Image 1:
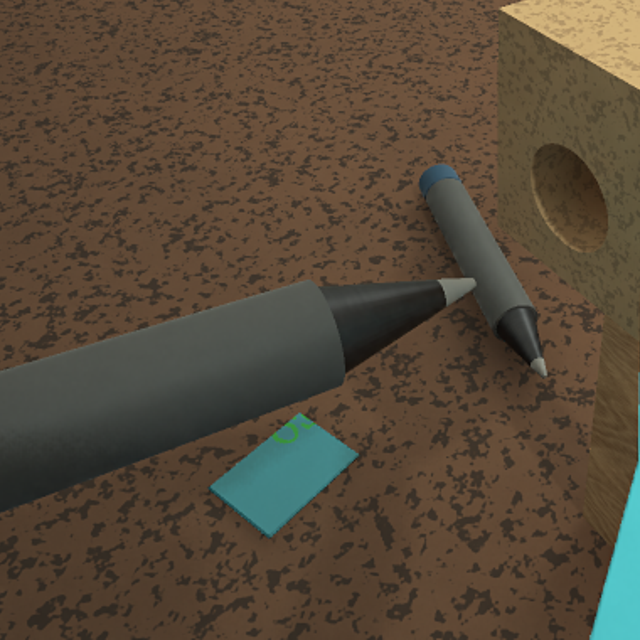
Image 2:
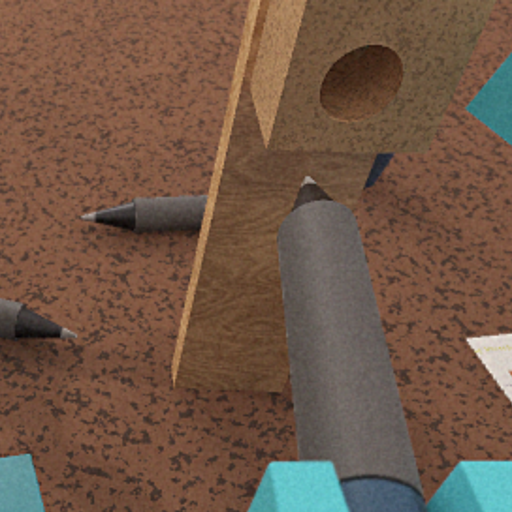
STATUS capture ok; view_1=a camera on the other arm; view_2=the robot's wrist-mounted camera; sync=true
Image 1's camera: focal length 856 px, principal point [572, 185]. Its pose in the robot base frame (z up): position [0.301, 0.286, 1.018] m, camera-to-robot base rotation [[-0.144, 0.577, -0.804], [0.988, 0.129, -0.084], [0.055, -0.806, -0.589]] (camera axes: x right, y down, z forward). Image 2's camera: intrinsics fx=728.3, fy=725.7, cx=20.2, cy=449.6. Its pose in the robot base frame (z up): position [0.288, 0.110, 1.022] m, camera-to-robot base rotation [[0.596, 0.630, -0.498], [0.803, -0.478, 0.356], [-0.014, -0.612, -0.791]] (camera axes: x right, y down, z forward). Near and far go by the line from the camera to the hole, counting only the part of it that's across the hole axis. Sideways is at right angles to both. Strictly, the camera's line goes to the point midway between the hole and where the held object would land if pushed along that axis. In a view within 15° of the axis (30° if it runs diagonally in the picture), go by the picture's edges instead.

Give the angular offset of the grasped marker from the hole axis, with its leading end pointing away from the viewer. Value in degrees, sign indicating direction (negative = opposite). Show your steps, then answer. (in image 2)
Leading end at [307, 179]
50 mm back along its center line: [327, 300]
If it were straight, that would be at [350, 319]
The difference has a component of 24.0 px toward the viewer
At about 3.59 px/mm, that's 24.0 / 3.59 = 6.7 mm
Its back end leans asin(6.7 / 50) = 8° that way, so its leading end points away from the viewer
Answer: 8
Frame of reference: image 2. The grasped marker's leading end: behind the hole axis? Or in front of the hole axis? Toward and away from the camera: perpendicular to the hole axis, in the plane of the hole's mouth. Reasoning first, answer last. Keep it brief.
Image 2: leading end at [307, 179], hole at [360, 85]
Image 1: leading end at [473, 282], hole at [567, 198]
Let g be the gap along the axis, d the offset away from image 2's camera, and s the offset to the right in image 2
s ≈ -17.3 mm
In image 2 it looks 12.6 mm out along the axis: 0.52 g + 0.85 d + 0.07 s = 12.6
In image 1 it looks 19.8 mm out along the axis: 0.84 g + 0.11 d - 0.54 s = 19.8
Solving: g = 11.2 mm, d = 9.4 mm
Answer: Behind
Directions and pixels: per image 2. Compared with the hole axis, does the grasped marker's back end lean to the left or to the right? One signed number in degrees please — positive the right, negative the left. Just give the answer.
-3
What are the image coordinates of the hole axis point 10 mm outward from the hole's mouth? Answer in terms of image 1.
[516, 223]
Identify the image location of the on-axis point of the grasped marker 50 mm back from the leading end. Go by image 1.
[143, 393]
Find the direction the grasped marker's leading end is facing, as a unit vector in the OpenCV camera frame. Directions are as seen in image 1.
[0.81, -0.23, 0.53]
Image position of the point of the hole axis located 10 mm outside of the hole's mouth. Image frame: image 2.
[370, 106]
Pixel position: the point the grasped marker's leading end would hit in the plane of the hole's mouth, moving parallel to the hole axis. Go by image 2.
[299, 154]
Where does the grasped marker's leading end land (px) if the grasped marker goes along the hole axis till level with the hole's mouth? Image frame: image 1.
[527, 254]
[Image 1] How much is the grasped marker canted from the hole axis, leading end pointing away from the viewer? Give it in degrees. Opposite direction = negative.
-1
